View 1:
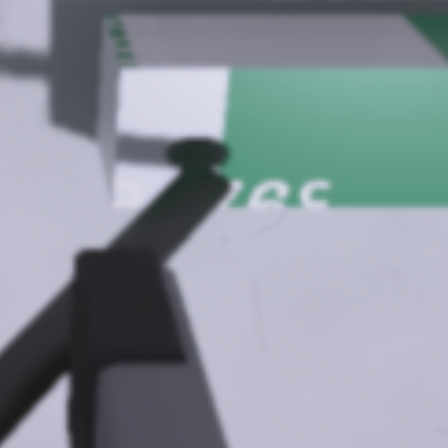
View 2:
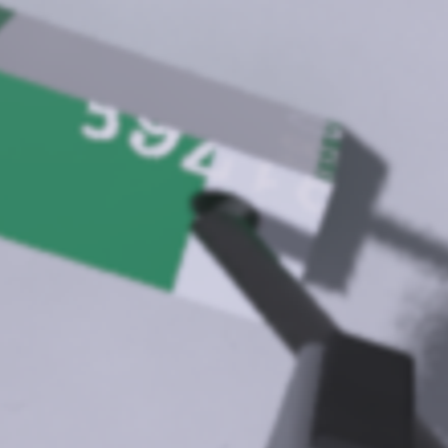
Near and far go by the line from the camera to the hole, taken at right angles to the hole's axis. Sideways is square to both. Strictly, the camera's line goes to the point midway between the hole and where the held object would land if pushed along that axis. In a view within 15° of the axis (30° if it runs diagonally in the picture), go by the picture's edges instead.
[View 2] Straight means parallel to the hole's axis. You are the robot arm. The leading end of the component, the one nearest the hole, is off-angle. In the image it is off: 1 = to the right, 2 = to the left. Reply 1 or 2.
2

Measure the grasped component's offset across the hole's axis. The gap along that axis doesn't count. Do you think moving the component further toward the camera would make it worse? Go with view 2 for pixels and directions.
Yes

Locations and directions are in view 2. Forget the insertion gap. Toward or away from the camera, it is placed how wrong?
Too much toward the camera
